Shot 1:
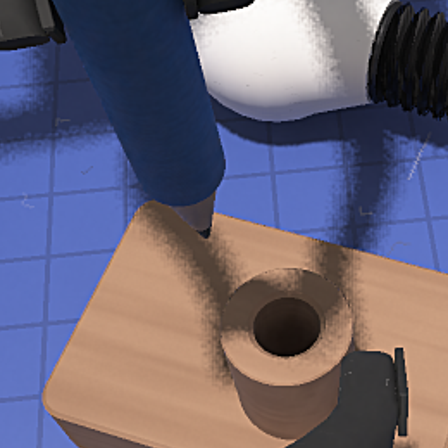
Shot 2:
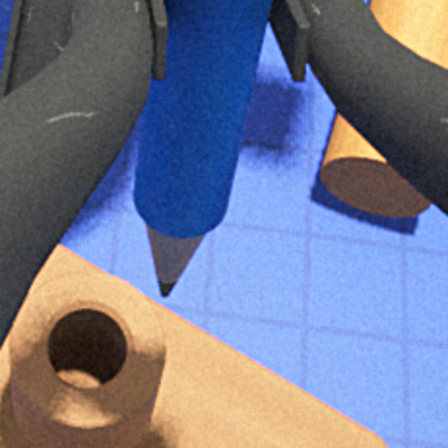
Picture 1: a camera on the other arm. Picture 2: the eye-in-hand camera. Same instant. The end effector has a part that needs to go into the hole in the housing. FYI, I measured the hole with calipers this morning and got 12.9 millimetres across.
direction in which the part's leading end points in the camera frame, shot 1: [-0.02, 0.25, 0.97]
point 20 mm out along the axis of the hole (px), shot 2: [90, 301]
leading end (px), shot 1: [206, 235]
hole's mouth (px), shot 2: [87, 345]
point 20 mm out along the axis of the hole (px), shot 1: [276, 265]
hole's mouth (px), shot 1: [286, 324]
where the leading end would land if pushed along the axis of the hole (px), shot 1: [232, 325]
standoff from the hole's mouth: 29.3 mm
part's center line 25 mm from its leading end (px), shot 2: [182, 186]
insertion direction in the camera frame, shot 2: [-0.01, 0.56, 0.83]
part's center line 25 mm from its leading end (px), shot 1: [177, 156]
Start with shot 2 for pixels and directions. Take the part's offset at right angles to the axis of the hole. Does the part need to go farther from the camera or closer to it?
Farther from the camera, by 0.7 mm.
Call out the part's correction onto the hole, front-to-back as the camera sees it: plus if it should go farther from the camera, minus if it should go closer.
+0.7 mm
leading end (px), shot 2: [164, 294]
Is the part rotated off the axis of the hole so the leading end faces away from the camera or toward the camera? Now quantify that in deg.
11° toward
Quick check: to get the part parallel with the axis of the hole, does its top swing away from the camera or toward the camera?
toward
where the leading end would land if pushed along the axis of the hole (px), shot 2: [150, 360]
